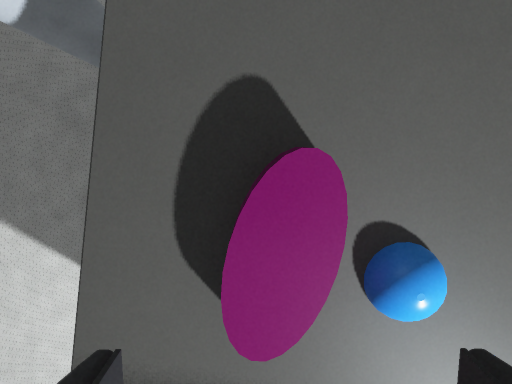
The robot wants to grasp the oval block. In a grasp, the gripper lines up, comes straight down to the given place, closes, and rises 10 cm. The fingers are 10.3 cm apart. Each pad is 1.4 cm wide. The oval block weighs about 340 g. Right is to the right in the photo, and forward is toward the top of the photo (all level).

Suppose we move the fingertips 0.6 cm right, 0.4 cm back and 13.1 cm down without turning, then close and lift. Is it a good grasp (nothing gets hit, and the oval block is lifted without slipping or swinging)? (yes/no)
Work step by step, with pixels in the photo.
Open fingertips: (206, 250) and (356, 250)
Their height above the table: 3.4 cm
Way in: clear.
The fingers overlap it by 0.7 cm from their tips.
Width at the pads: 7.9 cm
Once gripped, the pads press on it about 10° from head-on.
Weight: about 340 g
Center of mass: (281, 249), 0.4 cm horizontally from the middle of where it's gripped
The pads can hold that.
Answer: yes
